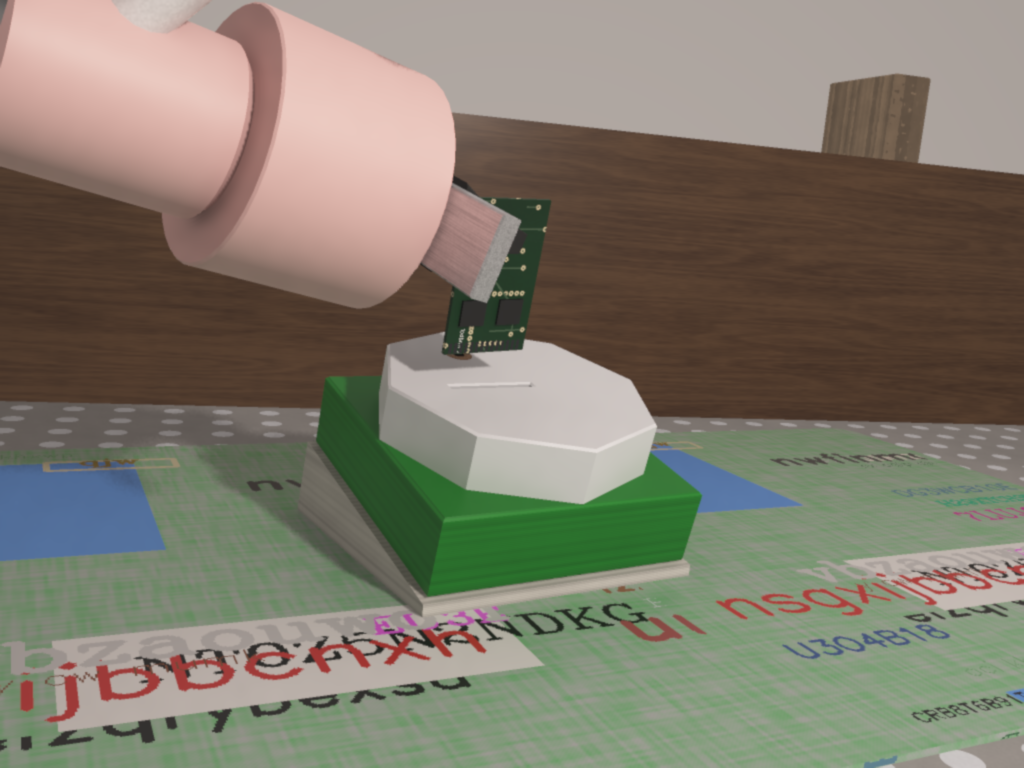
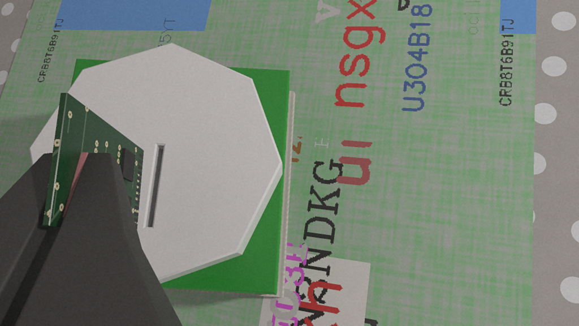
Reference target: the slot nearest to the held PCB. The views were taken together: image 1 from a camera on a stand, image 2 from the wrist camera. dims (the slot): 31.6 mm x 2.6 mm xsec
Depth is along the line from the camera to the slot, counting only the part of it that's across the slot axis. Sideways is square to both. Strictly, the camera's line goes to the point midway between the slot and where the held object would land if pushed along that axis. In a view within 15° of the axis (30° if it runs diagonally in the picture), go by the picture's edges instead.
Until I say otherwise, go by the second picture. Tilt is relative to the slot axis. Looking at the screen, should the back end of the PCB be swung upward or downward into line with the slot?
upward
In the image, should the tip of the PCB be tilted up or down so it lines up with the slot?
down
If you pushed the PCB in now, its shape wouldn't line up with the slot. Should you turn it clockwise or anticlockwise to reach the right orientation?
Turn it clockwise.
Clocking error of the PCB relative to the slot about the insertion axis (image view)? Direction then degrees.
CCW 3 deg
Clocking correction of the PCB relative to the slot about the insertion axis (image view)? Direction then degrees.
CW 3 deg
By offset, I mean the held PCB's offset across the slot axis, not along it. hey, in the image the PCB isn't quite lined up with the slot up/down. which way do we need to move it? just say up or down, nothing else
up
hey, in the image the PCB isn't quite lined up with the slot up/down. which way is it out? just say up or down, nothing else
down
